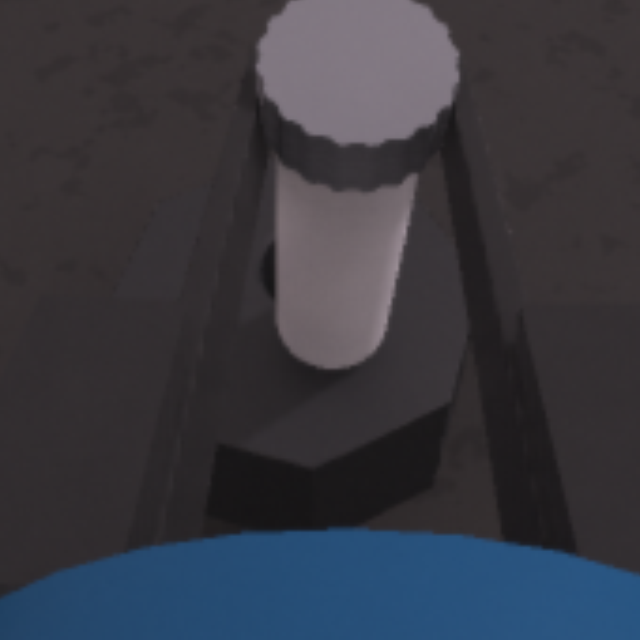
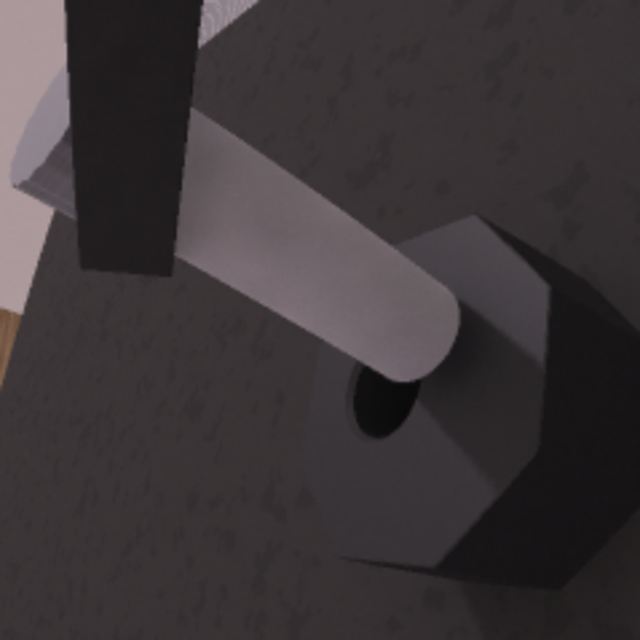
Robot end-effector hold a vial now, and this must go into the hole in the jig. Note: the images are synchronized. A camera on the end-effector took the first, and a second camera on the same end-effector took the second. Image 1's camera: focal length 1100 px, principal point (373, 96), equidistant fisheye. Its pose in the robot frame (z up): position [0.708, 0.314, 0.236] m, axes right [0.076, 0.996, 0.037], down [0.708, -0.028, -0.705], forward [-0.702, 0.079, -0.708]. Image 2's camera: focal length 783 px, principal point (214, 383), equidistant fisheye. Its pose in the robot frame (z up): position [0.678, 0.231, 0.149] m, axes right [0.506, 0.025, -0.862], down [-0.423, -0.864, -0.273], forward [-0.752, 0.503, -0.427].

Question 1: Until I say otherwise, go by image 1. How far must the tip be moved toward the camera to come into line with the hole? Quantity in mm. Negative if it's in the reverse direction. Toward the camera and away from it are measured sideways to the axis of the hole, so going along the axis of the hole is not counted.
-17
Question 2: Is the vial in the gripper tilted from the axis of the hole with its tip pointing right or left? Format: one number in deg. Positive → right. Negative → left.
-2
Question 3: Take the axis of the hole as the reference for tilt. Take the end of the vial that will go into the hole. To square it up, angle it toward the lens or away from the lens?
Toward the lens
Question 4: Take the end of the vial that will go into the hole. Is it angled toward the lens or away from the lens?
Away from the lens
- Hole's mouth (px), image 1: (314, 264)
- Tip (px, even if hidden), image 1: (331, 319)
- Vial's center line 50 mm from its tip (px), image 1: (344, 198)
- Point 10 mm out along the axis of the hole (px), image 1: (314, 236)
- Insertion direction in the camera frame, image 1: [-0.04, 0.71, 0.71]
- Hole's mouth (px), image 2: (381, 385)
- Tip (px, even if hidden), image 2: (418, 333)
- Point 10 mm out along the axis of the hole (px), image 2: (347, 372)
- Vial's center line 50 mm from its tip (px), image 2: (241, 218)
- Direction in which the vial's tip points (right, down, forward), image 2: [0.76, 0.36, 0.53]
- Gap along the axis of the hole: 4 mm
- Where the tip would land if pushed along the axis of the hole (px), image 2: (432, 339)
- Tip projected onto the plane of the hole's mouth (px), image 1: (331, 330)
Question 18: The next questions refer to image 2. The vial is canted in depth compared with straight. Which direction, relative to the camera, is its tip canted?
Away from the camera
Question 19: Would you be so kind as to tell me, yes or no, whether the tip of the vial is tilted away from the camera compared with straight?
Yes
